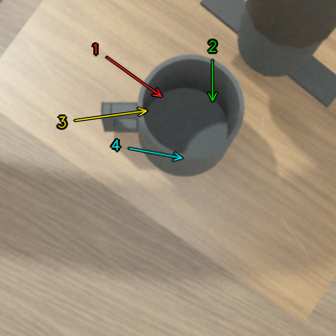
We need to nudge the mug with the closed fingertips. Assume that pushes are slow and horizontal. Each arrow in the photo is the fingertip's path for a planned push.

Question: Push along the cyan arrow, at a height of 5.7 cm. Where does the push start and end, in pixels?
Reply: From (128, 148) to (181, 158)

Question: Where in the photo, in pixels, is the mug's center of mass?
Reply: (179, 121)

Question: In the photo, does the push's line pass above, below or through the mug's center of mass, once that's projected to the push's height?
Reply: Below it

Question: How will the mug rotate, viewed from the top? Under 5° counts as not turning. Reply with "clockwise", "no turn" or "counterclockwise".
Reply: counterclockwise
